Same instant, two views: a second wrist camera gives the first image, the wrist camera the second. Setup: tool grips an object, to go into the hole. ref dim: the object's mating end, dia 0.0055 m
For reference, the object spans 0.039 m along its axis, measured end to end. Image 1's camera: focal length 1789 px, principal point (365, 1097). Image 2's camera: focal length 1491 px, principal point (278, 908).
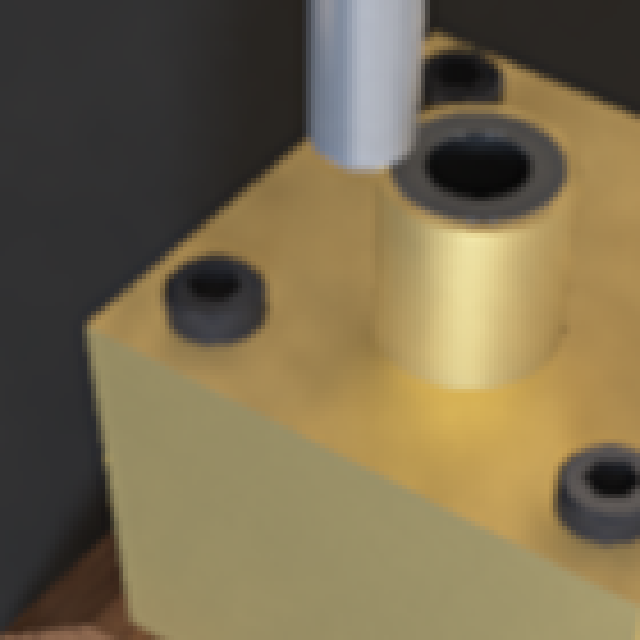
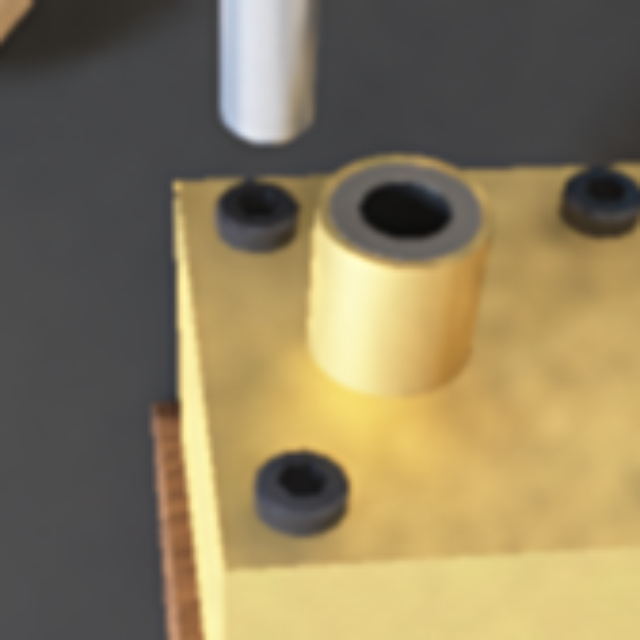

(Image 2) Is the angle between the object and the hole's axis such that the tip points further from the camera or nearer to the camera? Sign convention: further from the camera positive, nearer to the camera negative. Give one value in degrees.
2

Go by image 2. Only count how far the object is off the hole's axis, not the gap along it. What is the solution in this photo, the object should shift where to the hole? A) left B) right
B

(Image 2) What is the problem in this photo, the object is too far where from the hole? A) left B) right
A
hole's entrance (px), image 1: (478, 166)
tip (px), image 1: (362, 147)
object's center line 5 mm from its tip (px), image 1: (365, 50)
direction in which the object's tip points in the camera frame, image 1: [-0.03, 0.46, 0.89]
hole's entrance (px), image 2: (405, 211)
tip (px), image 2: (267, 124)
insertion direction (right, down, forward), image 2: [-0.03, 0.49, 0.87]
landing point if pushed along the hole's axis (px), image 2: (264, 201)
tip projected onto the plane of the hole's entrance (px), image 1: (361, 239)
